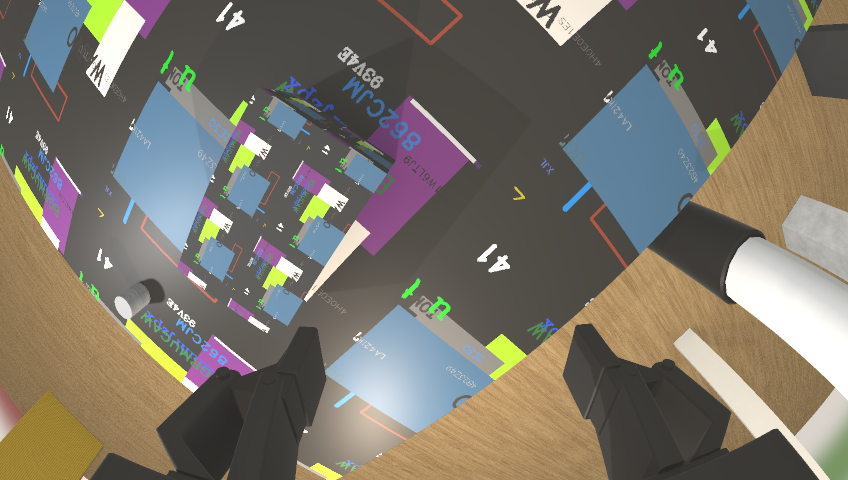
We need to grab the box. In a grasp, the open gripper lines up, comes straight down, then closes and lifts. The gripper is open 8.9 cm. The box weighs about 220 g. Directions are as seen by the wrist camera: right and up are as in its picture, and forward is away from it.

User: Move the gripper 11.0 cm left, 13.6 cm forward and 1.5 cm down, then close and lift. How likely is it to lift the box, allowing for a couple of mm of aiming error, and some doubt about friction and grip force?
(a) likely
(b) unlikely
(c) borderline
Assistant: b

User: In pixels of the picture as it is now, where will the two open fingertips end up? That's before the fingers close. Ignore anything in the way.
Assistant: (242, 309) and (347, 315)

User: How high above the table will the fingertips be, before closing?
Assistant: 3.8 cm
